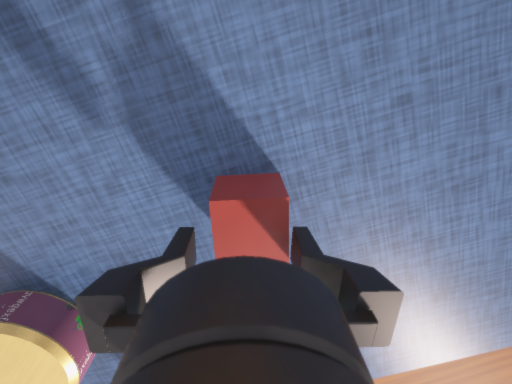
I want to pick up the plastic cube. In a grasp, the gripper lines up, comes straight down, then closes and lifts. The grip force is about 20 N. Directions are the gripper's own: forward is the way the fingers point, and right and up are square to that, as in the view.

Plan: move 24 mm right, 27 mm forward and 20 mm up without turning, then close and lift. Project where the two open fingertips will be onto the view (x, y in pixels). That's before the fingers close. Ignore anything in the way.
(241, 189) and (326, 189)

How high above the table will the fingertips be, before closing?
11 mm

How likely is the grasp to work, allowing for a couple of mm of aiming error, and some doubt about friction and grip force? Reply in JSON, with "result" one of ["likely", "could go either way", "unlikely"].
{"result": "unlikely"}
